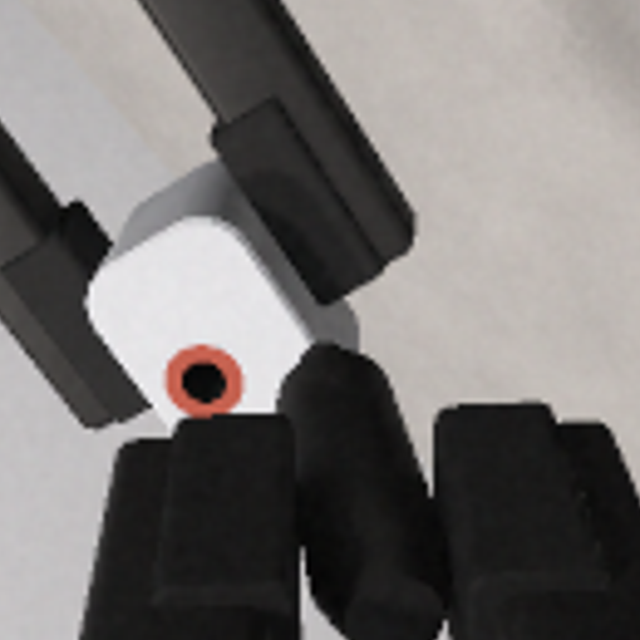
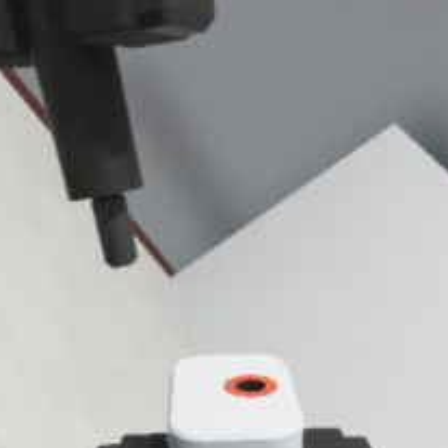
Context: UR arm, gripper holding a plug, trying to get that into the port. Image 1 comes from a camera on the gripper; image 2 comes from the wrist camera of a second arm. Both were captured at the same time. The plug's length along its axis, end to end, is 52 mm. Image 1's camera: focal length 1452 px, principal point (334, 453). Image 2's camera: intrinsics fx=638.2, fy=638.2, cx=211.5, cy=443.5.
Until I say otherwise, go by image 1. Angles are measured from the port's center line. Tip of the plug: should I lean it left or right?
Right.
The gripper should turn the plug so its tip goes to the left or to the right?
So the tip goes to the right.
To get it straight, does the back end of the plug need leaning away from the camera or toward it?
Away from the camera
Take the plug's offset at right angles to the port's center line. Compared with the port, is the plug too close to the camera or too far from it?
Too close
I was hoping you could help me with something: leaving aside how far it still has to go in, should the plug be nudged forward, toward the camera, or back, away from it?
back
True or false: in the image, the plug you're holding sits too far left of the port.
False
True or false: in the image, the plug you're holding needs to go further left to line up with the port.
True
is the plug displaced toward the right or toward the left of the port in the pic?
toward the right
